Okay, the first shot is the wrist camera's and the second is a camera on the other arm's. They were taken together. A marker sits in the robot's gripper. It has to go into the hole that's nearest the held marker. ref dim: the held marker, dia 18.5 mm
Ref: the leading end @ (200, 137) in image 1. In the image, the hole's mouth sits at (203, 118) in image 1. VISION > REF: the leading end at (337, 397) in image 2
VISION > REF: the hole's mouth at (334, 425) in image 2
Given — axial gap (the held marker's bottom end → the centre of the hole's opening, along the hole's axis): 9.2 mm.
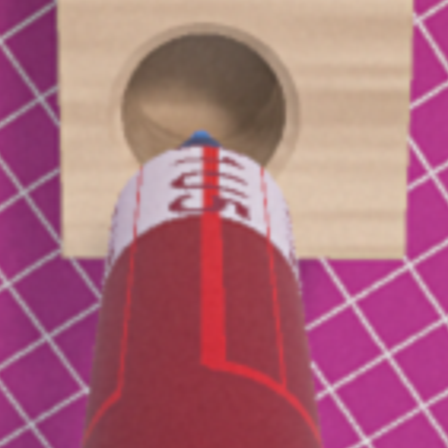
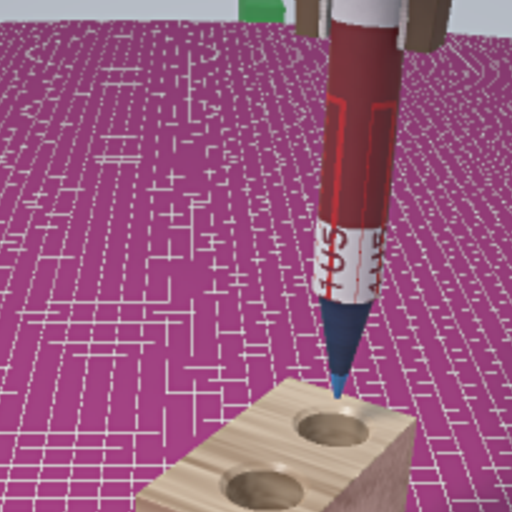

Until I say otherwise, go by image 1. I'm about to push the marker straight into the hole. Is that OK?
Yes. It's lined up and straight, so guide it straight in.
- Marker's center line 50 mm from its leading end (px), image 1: (201, 295)
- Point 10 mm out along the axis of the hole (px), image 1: (203, 141)
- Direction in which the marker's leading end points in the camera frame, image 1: [0.00, -0.30, 0.95]
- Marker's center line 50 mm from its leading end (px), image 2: (351, 230)
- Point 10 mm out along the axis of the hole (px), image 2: (336, 394)
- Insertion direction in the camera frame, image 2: [-0.05, 0.81, 0.59]
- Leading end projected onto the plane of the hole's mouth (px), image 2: (334, 425)
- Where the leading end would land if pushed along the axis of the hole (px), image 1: (200, 116)
